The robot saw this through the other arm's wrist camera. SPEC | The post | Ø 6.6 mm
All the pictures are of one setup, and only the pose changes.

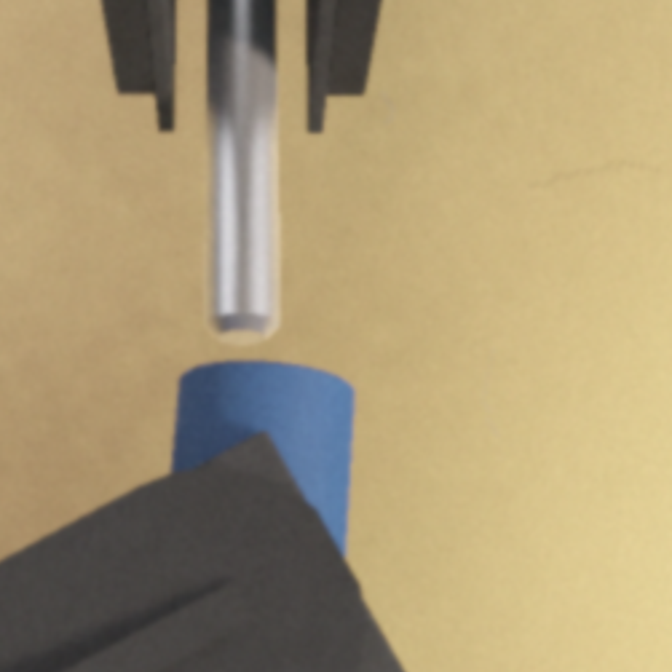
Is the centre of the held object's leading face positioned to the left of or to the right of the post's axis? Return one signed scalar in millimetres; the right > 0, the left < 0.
+2.1
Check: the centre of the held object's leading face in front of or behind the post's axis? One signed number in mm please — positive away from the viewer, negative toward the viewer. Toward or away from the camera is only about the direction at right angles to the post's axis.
-1.8
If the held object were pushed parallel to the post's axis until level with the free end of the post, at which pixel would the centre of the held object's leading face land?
(266, 331)

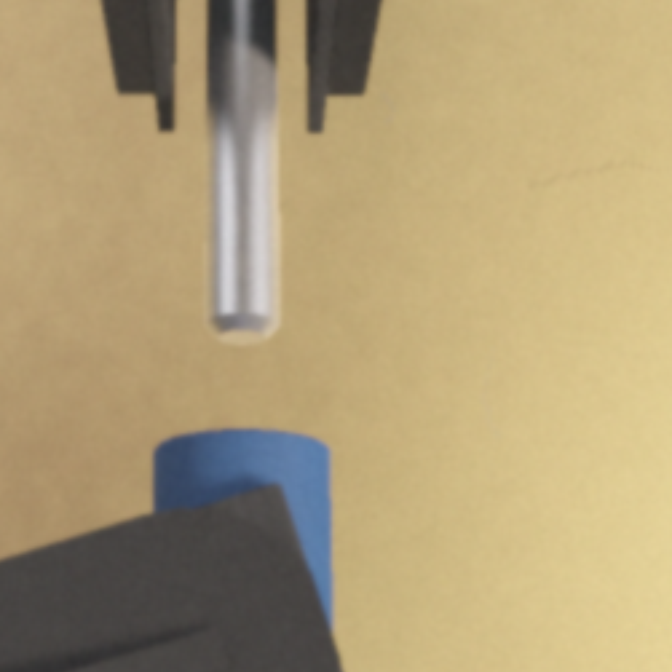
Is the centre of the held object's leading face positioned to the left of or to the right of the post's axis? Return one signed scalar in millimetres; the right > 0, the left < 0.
0.0
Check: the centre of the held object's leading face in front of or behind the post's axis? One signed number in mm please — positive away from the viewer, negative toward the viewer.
0.0
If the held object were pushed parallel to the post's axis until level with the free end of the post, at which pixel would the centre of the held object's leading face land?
(241, 337)

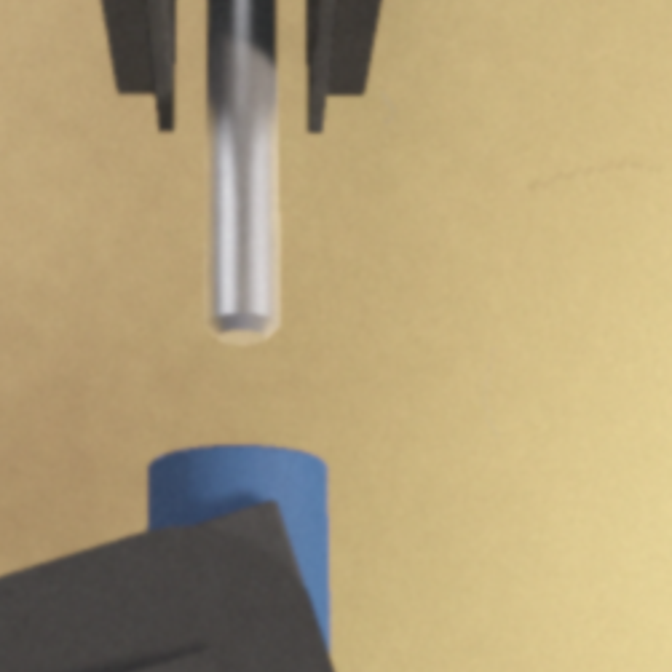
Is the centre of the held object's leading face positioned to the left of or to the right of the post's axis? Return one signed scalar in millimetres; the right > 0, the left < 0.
-0.3
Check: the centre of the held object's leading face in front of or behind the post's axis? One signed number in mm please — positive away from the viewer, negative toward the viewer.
-1.7
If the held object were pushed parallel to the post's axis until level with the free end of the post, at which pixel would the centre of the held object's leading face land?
(237, 332)

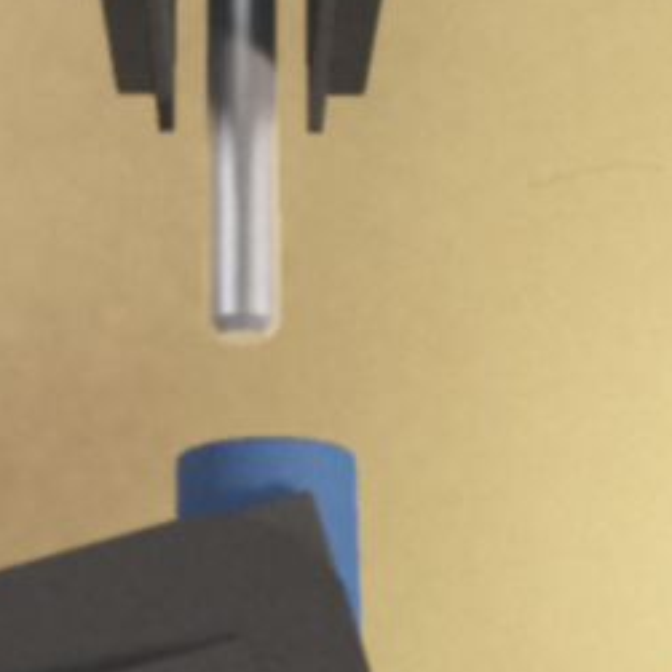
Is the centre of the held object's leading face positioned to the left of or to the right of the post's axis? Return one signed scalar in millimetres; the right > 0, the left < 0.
+2.0
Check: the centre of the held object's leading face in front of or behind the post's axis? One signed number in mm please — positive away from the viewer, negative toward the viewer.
-2.4
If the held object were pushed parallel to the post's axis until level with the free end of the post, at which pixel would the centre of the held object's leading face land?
(265, 329)

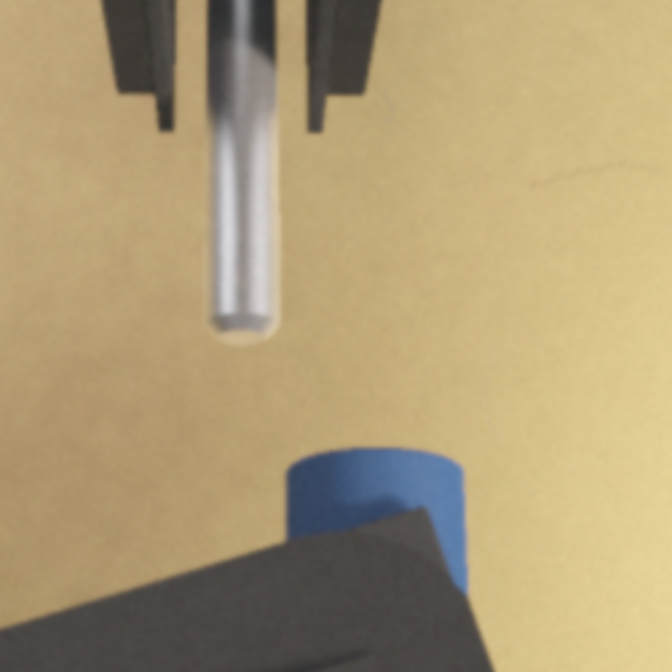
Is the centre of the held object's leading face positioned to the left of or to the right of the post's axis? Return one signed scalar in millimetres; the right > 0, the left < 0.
+11.1
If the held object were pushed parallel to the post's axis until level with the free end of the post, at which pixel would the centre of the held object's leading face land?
(370, 336)

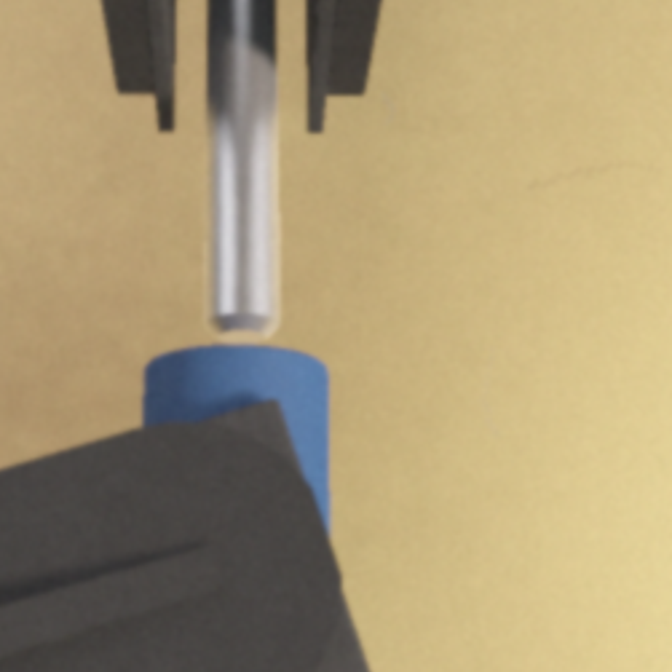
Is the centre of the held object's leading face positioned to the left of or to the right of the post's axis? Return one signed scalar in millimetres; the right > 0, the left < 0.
-0.5
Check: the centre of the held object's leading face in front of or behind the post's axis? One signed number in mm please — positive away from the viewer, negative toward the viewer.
-8.1
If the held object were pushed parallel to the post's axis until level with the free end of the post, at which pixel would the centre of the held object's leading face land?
(235, 308)

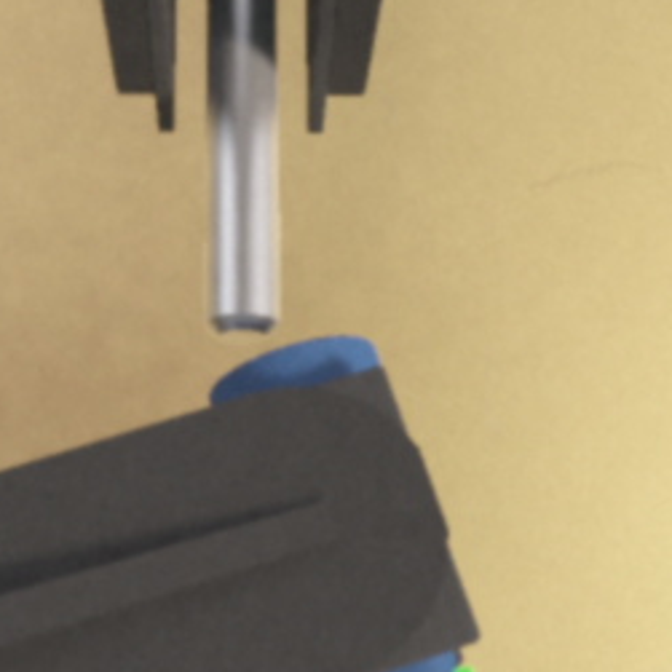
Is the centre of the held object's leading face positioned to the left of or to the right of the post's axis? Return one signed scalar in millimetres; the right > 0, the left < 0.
+4.2
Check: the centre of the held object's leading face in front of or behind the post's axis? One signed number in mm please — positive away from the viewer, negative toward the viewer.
-0.2
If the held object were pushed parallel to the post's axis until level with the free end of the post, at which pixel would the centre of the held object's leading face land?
(290, 336)

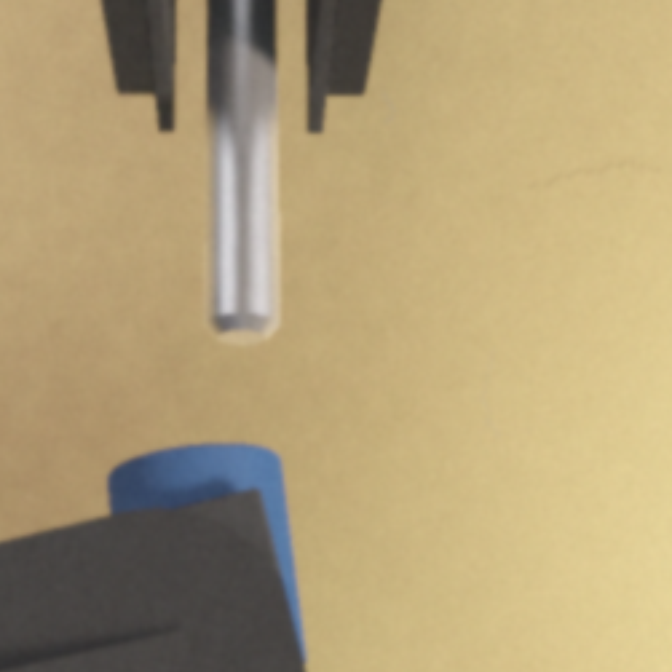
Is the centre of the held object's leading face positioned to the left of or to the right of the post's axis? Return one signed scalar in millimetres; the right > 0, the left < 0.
-4.0
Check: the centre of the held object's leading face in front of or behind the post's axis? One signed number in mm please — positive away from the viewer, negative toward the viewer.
+1.7
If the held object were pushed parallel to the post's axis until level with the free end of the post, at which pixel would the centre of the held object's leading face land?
(195, 343)
